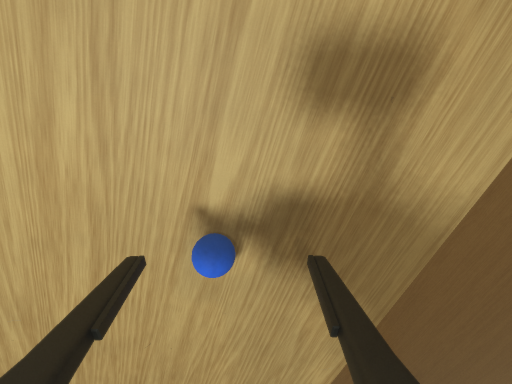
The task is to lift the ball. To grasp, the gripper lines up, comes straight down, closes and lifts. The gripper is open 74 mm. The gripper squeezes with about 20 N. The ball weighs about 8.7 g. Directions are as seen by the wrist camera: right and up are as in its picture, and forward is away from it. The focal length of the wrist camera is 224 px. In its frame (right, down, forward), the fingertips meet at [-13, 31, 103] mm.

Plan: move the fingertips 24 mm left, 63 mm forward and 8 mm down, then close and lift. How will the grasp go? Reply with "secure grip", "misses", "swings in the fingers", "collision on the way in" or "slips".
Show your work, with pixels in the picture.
Open fingertips: [155, 244] and [255, 244]
Their height above the table: 5 mm
Way in: clear.
The fingers overlap it by 25 mm from their tips.
Width at the pads: 30 mm
Once gripped, the pads press on it head-on.
Weight: about 8.7 g
Center of mass: [213, 255], 2 mm horizontally from the middle of where it's gripped
The pads can hold that.
Answer: secure grip

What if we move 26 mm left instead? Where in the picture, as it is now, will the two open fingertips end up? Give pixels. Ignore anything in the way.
[89, 259] and [251, 259]

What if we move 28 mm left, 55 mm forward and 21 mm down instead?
[144, 265] and [250, 264]
